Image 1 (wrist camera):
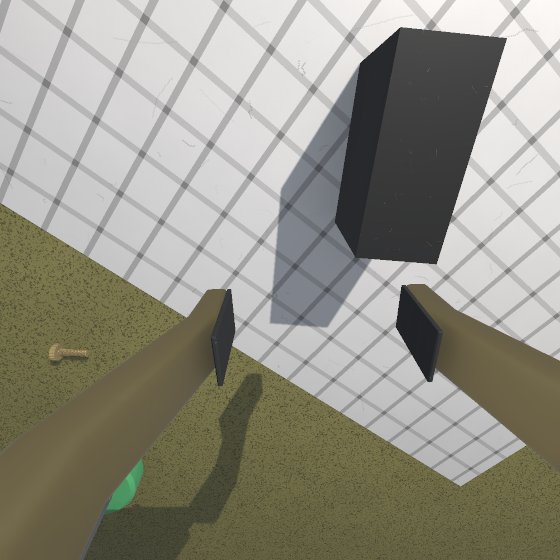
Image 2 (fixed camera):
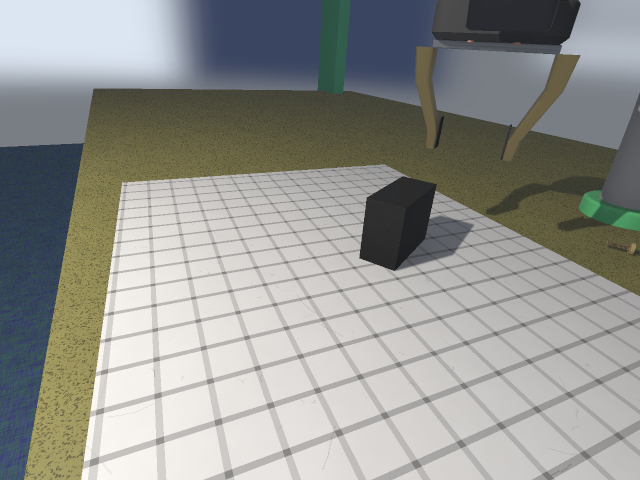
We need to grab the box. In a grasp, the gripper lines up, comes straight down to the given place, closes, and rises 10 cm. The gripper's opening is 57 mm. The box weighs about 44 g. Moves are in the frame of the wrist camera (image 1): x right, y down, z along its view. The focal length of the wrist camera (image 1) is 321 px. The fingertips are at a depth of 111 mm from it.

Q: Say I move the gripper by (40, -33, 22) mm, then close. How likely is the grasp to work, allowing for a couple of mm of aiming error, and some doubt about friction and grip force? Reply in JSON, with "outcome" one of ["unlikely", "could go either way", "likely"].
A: {"outcome": "could go either way"}

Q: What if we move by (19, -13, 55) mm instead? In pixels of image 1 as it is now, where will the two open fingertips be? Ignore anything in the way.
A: (285, 275) and (396, 273)

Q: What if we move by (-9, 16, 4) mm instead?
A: (210, 352) and (368, 349)
